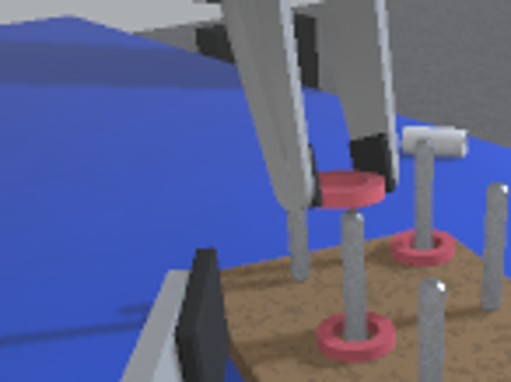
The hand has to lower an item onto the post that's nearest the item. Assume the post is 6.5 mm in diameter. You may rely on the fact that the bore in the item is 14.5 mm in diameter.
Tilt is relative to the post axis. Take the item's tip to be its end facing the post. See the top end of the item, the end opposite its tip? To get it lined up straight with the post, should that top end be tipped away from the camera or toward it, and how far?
Toward the camera, 6 degrees.
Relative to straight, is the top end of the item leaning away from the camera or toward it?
It leans 6 degrees away from the camera.
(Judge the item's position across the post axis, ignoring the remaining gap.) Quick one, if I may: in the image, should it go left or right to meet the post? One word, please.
right
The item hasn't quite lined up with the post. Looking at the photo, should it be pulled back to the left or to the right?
It should be pulled back to the right.
